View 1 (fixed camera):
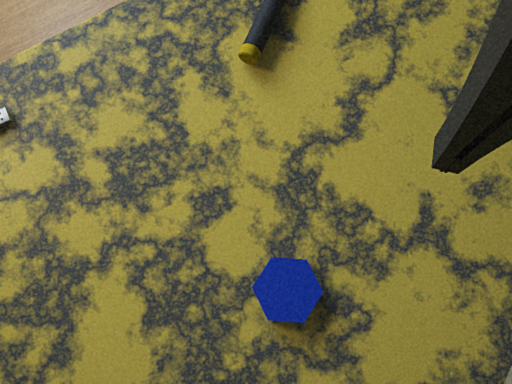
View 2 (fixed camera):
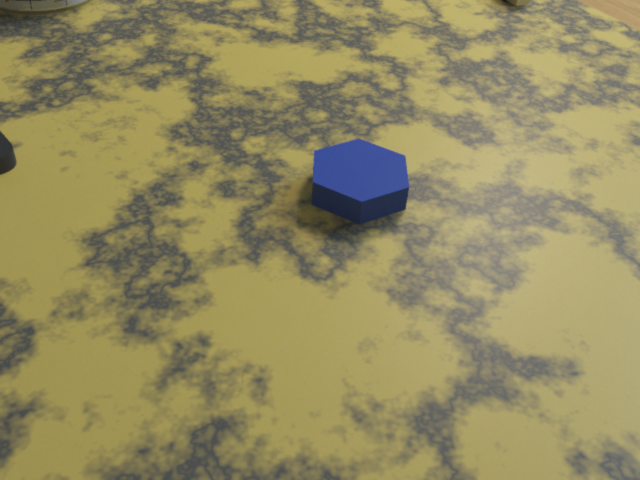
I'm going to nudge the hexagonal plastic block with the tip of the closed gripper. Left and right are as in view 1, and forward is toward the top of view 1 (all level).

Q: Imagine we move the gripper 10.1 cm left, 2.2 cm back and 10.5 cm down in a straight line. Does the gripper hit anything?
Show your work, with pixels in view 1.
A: Path of the gripper's tip: (444, 157) to (242, 231)
Height above the table: 13.2 cm to 2.7 cm
Nothing is in the way.
Answer: No
